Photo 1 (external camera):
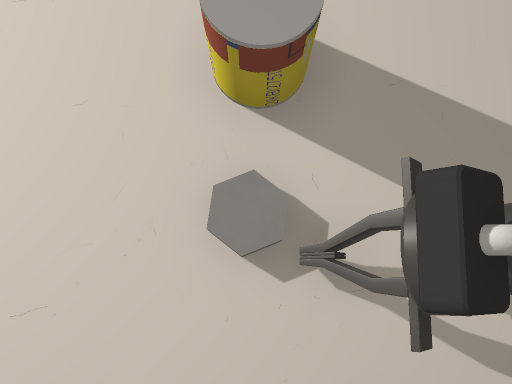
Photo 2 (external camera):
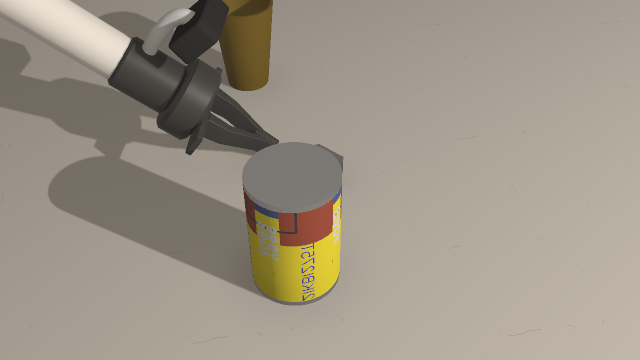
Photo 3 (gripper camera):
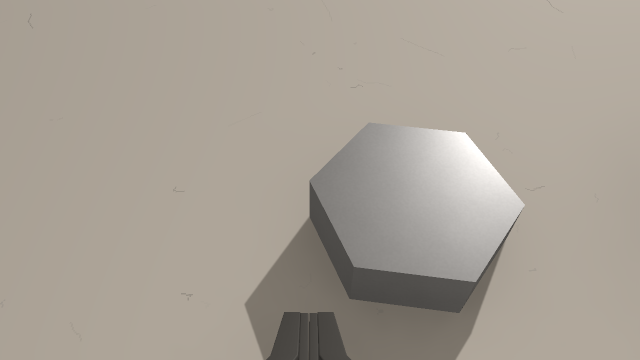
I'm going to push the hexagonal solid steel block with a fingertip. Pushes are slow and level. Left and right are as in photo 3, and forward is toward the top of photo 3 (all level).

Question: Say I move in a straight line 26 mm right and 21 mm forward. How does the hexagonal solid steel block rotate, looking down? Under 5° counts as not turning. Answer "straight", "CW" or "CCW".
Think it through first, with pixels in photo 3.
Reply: The push goes from [308, 341] to [403, 267].
In photo 3, it goes mostly right.
The center of mass is at [410, 211].
The push's line passes below the center of mass.
Pushing right, below the center of mass, turns it counterclockwise.
Answer: CCW
